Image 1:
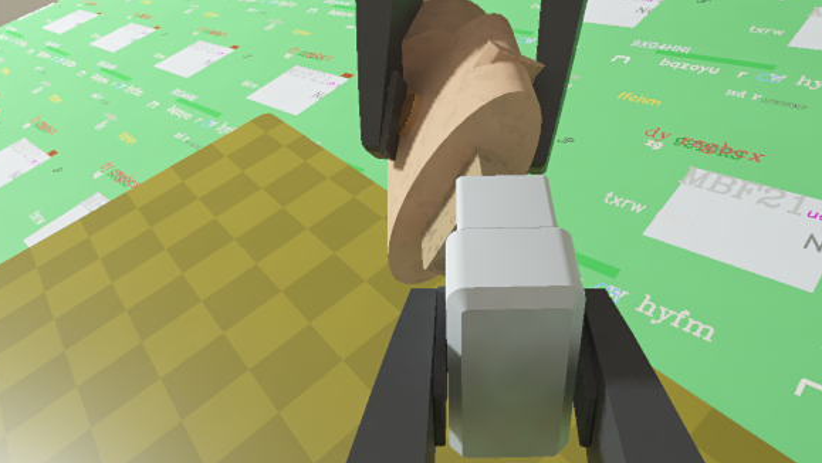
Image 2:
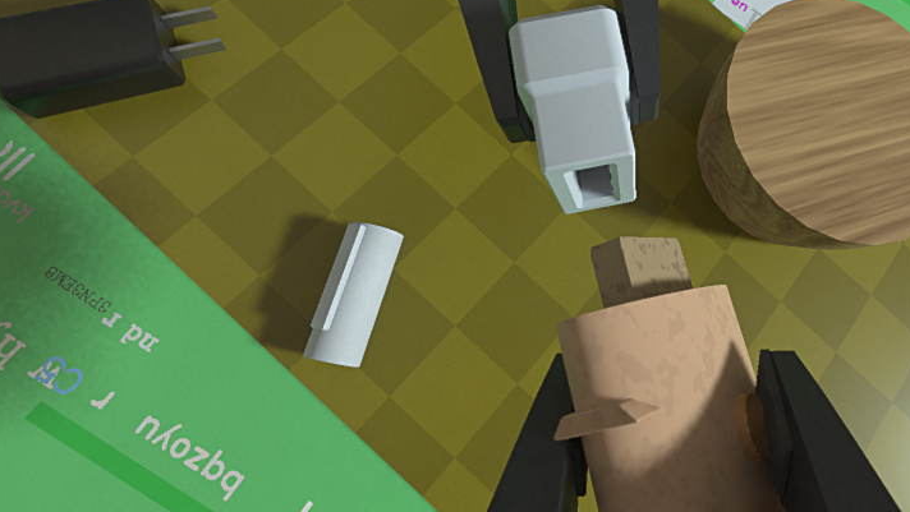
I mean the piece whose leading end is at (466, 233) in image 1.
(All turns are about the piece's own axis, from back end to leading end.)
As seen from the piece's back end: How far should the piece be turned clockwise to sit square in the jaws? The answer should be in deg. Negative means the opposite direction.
+28
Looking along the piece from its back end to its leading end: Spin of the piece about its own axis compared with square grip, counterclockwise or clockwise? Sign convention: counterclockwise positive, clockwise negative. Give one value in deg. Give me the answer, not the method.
+28
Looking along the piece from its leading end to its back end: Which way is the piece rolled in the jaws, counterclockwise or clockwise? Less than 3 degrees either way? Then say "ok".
clockwise
